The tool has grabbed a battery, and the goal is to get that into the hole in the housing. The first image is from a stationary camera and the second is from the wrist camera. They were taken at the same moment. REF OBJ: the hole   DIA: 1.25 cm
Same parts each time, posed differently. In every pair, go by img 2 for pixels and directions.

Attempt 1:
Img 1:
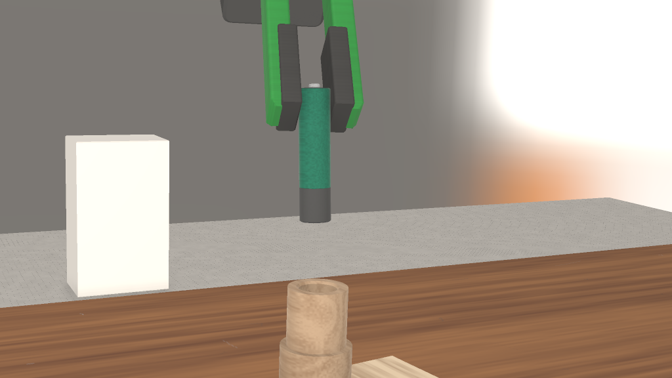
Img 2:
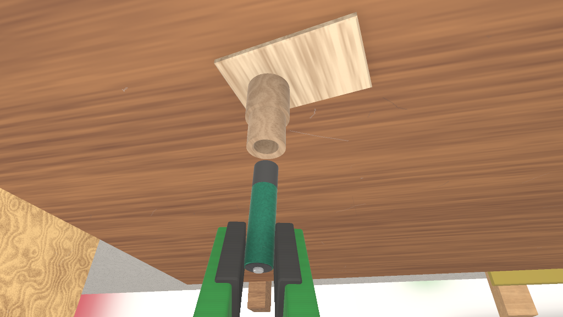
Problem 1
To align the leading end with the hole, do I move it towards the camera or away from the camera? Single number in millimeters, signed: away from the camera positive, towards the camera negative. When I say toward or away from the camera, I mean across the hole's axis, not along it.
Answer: +12
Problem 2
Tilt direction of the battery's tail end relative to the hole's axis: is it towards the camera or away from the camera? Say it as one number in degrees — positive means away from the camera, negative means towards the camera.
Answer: -4
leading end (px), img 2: [266, 166]

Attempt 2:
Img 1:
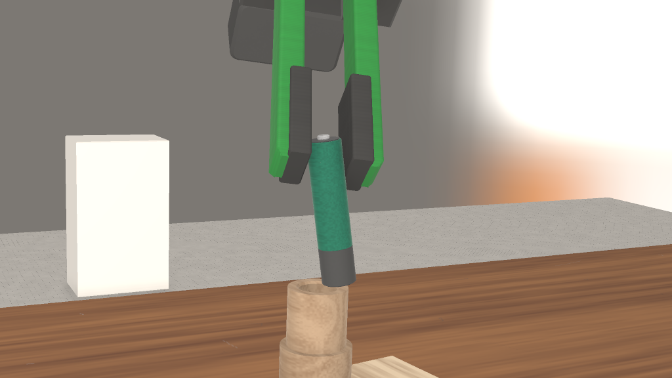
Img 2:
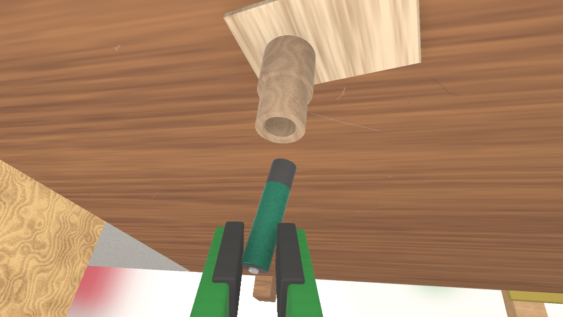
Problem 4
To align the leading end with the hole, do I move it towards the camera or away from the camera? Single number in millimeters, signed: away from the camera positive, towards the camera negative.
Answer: -17
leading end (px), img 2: [284, 164]

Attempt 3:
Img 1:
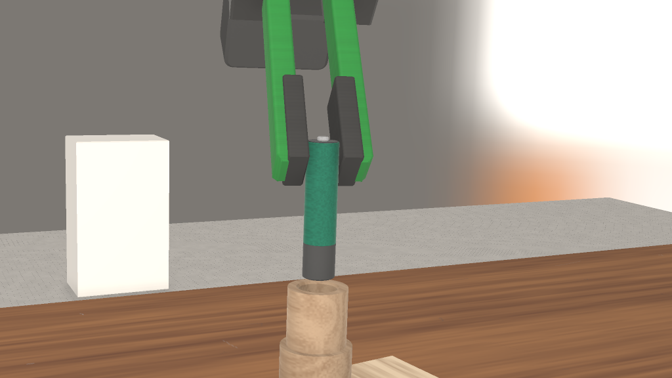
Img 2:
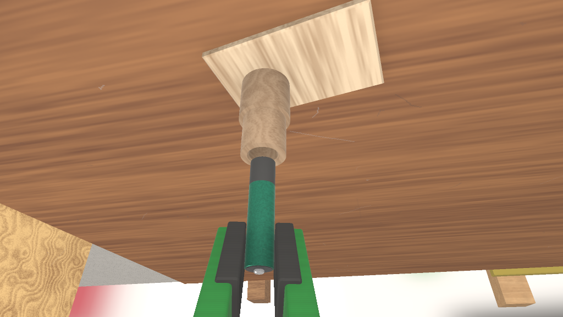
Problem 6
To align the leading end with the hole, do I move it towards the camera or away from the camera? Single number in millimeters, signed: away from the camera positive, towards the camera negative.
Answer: 0
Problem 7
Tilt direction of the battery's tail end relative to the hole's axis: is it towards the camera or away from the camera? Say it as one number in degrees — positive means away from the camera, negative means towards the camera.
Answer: 0
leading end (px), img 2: [263, 162]

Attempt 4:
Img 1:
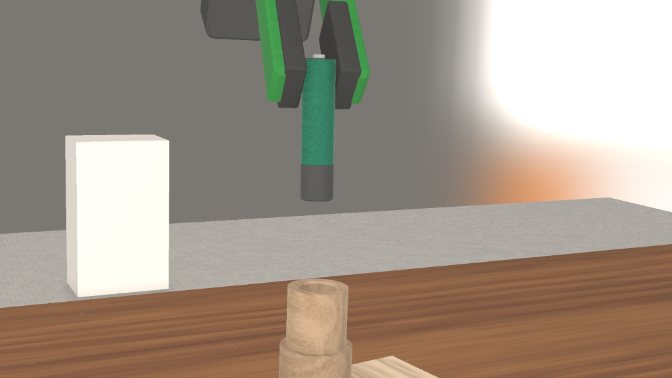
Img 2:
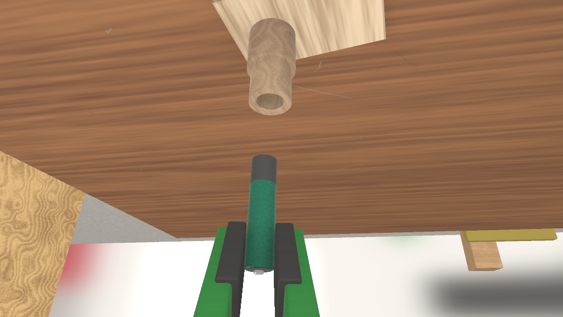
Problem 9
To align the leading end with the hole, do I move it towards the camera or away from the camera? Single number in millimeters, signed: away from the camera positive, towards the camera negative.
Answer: -1
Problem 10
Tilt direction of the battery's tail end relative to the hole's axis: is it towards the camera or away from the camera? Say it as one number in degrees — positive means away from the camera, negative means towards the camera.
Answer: -2
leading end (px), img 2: [264, 159]

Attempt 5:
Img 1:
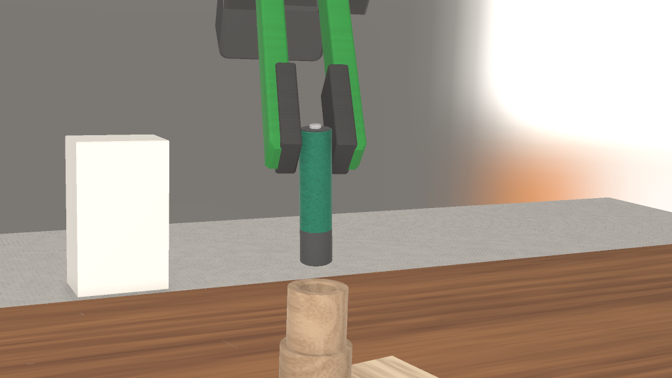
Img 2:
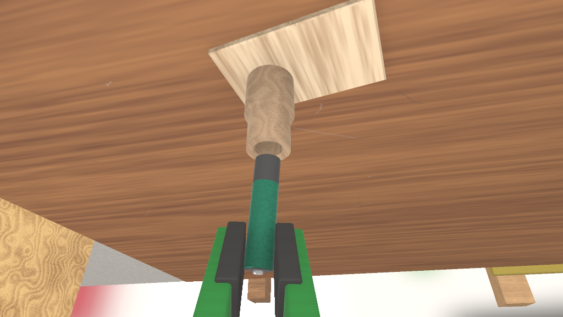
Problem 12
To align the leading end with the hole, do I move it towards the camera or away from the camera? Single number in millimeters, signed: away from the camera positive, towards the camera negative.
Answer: +4
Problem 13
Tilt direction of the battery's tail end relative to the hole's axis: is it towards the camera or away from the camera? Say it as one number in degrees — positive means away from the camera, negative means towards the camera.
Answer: +5
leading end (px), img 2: [268, 159]
